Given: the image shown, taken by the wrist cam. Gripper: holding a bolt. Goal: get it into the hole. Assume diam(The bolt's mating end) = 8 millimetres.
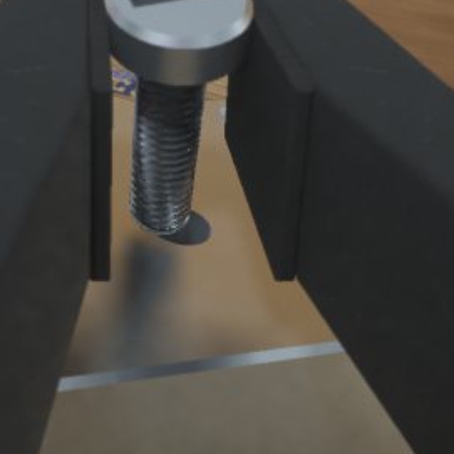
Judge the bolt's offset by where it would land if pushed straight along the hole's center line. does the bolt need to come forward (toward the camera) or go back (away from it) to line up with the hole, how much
back, 1.9 mm
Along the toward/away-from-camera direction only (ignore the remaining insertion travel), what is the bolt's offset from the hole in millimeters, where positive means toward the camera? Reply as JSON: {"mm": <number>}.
{"mm": 1.9}
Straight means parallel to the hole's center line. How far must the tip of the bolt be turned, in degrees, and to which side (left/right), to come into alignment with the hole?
2 degrees, left
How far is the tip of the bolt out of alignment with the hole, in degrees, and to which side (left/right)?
2 degrees, right
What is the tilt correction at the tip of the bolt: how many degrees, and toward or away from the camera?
20° toward the camera
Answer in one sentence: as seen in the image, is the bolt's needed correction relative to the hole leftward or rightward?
Its needed correction is rightward.
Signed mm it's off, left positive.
2.8 mm
